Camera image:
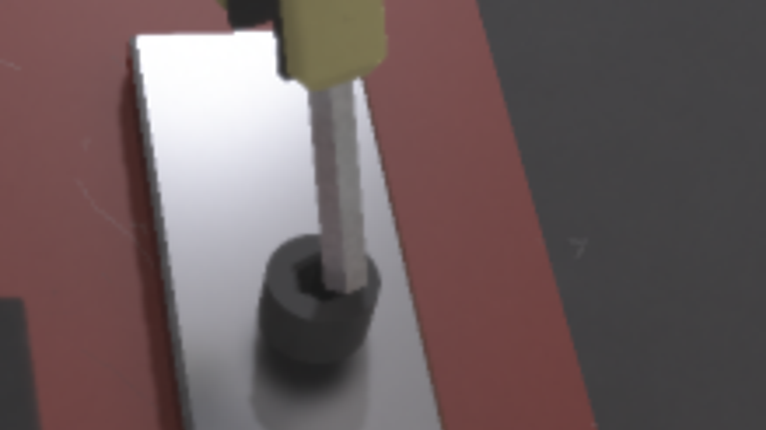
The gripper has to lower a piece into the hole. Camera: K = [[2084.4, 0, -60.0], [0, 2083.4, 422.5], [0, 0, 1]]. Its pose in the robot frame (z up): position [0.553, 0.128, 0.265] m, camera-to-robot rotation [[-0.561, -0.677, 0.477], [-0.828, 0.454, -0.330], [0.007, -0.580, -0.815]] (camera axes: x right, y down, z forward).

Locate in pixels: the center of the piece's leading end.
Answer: [345, 281]
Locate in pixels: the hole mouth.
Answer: [323, 277]
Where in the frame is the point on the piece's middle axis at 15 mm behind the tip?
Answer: [336, 170]
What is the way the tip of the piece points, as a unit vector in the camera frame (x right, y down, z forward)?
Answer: [0.18, 0.78, 0.60]
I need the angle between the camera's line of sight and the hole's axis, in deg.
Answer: 41
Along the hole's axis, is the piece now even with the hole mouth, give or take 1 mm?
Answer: yes
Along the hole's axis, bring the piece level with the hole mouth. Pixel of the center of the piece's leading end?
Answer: [344, 286]
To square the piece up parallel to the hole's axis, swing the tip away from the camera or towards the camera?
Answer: away
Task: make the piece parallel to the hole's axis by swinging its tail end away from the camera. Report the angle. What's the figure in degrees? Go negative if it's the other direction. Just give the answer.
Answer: -13
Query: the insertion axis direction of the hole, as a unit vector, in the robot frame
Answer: [0.00, 0.00, -1.00]
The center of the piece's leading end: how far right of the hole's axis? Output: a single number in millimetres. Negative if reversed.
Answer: 3
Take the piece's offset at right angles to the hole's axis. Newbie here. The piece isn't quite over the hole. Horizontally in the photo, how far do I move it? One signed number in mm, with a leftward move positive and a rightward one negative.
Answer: +3 mm
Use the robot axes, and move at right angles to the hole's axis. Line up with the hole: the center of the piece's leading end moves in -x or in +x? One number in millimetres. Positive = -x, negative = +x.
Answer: -2
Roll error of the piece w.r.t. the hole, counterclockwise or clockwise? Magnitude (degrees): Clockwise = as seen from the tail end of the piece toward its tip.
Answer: 7° clockwise
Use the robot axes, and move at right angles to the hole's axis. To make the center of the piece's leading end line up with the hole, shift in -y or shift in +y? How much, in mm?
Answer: 1 mm +y
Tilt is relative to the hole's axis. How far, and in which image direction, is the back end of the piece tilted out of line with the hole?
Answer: 15° to the left
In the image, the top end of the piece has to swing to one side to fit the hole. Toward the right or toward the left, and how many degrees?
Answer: Toward the right, 15°
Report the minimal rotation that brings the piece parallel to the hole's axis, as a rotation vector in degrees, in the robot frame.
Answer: [0, -20, 0]
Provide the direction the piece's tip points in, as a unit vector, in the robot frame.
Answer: [-0.34, 0.00, -0.94]
